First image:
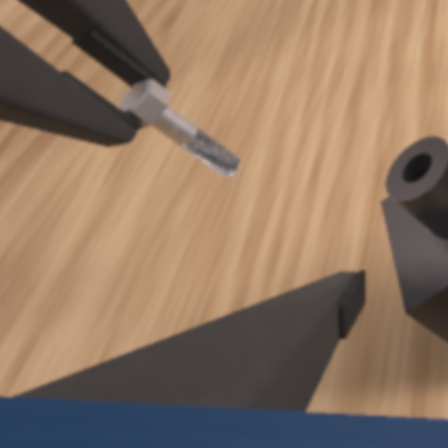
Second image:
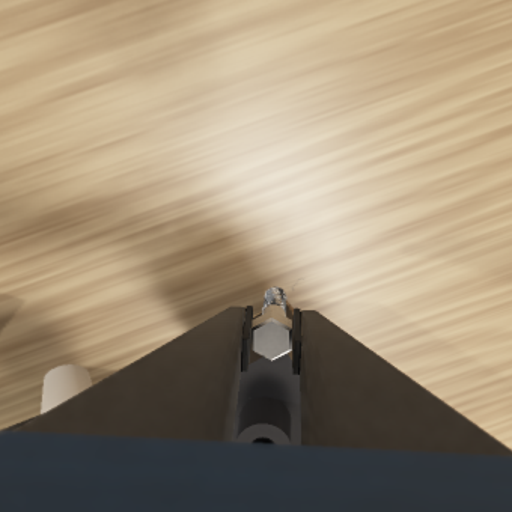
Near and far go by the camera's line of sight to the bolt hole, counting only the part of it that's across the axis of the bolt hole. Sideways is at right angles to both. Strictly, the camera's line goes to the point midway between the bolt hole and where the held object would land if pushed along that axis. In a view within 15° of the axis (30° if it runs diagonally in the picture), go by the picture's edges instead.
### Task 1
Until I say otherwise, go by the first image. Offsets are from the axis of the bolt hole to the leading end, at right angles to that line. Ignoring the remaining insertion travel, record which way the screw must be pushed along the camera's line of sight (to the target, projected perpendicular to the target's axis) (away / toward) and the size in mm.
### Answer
Toward, 37.6 mm
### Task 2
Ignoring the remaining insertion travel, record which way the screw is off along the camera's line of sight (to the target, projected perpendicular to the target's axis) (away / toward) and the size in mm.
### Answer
Away, 37.6 mm
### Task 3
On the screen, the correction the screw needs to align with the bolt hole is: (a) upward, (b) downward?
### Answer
(a) upward
